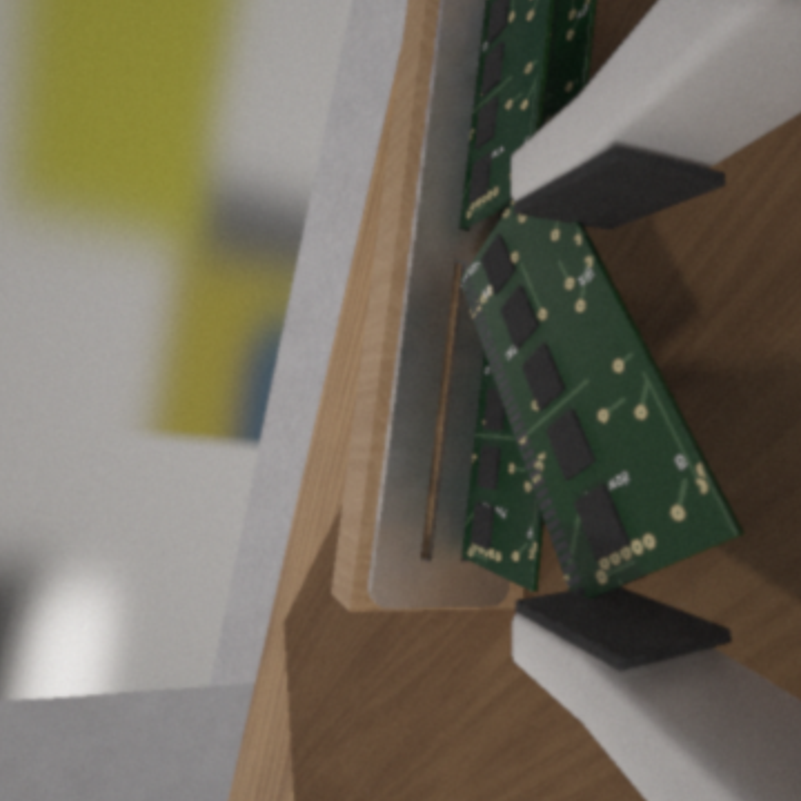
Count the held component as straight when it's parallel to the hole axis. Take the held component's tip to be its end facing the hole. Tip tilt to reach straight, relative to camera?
2.4° away from the camera.
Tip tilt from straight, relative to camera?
2.4° toward the camera.
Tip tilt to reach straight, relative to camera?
2.4° away from the camera.
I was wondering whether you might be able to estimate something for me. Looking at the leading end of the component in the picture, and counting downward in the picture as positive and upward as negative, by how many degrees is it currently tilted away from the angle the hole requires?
+31.2°
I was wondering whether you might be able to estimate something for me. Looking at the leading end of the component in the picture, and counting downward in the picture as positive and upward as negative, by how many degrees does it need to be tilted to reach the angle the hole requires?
-31.2°
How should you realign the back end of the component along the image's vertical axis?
Tilt it down
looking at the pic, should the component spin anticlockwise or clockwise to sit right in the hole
clockwise
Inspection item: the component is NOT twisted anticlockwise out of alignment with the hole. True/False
False
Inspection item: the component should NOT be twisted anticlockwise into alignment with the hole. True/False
True
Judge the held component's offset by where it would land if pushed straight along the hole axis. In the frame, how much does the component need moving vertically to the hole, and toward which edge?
2 mm, toward the top edge
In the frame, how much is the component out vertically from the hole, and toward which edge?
2 mm, toward the bottom edge
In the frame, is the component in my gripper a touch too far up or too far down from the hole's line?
down
